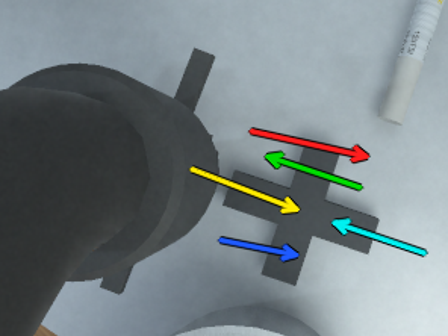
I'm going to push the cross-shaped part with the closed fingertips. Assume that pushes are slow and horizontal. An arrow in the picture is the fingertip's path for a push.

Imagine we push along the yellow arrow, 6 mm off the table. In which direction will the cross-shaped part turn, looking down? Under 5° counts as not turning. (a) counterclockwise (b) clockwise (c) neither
c

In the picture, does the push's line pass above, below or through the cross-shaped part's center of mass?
Through it

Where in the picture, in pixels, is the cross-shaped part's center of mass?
[301, 211]

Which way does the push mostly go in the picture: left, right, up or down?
right

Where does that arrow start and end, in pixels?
From [192, 169] to [296, 209]
